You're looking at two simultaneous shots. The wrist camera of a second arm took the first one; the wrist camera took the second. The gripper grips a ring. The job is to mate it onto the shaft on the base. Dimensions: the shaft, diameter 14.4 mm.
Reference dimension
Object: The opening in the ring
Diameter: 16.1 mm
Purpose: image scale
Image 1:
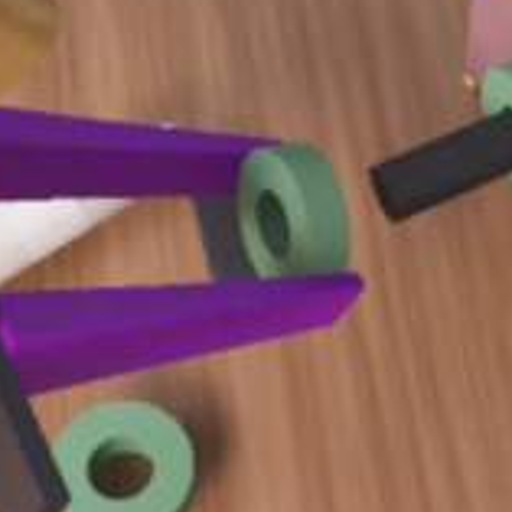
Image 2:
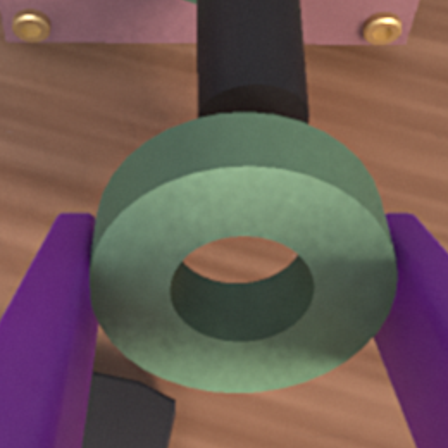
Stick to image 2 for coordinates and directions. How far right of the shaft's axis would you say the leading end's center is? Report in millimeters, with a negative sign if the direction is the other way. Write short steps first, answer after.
Leading end at (238, 233), shaft at (253, 121)
Gap along the axis ≈ 17.0 mm
Pushed straight on, it lands at (234, 120)
Its miss has a component of 18.3 px left
Scale that way ≈ 7.8 px/mm
Offset = 18.3 / 7.8 = 2.3 mm
Answer: -2.3
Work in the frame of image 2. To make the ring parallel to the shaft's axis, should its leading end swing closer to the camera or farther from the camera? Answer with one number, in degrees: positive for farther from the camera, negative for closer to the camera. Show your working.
If it were straight, the ring would be seen about 59° from end-on
It's seen about 40° from end-on
Its back end leans 59 - 40 = 19° closer to the camera, so its leading end points farther from the camera
Answer: -19
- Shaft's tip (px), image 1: (382, 195)
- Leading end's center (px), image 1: (312, 215)
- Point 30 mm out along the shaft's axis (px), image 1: (265, 246)
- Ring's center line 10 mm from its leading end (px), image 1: (273, 223)
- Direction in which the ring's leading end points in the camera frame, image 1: [0.85, -0.24, 0.47]
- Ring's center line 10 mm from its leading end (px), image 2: (241, 290)
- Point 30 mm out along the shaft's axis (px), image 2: (262, 332)
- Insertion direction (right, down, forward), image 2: [0.01, -0.87, 0.49]
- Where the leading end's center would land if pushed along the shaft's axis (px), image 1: (378, 187)
